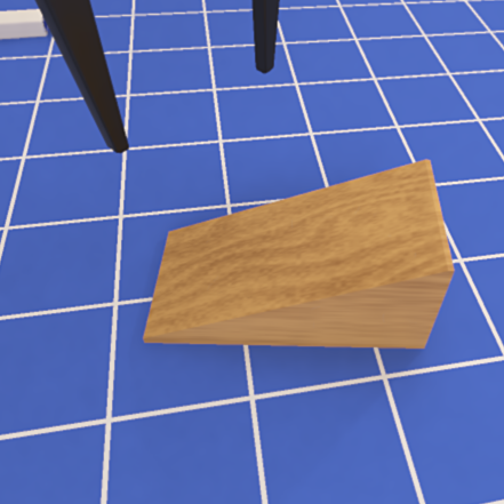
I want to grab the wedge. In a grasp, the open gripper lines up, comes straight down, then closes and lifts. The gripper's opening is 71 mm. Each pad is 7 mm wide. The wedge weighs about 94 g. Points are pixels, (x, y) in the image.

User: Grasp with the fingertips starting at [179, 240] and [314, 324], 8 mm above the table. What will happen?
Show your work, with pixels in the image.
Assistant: Way in: a finger hits the wedge at [331, 287].
Answer: A finger hits the wedge on the way in.
